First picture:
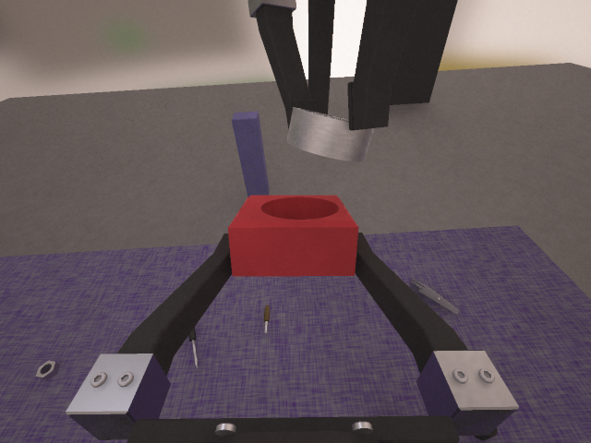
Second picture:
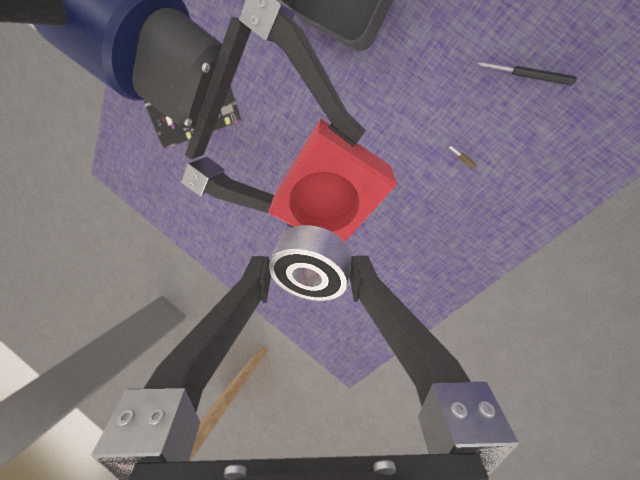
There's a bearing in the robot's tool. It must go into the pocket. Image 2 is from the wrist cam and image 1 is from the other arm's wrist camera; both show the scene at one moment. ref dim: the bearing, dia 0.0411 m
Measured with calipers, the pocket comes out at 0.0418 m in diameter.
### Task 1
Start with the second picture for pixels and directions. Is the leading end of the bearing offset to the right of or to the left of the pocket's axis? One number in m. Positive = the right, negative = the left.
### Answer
-0.0029

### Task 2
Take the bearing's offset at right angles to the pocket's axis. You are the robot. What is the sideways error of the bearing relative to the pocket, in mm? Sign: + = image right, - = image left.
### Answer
-2.9 mm

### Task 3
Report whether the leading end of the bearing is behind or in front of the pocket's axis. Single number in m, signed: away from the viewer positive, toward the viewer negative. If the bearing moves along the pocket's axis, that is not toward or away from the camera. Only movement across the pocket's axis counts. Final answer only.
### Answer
0.0134

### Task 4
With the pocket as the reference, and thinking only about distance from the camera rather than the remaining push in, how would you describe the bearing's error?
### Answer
Further from the camera than the target

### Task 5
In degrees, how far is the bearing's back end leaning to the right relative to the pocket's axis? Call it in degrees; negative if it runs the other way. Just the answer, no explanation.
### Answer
-10

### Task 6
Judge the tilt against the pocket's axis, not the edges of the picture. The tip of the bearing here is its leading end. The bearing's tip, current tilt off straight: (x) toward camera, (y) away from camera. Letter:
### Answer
x
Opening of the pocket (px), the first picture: [299, 206]
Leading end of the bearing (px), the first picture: [325, 150]
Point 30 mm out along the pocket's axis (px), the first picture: [300, 149]
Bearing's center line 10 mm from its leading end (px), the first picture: [330, 130]
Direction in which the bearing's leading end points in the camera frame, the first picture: [-0.22, 0.89, 0.40]
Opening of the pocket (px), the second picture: [324, 204]
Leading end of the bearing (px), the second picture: [315, 253]
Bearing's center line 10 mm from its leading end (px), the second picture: [310, 267]
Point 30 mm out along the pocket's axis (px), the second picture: [322, 235]
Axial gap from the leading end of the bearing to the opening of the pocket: 0.0294 m
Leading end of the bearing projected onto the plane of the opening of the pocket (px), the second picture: [317, 222]
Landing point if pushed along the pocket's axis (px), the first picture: [323, 204]
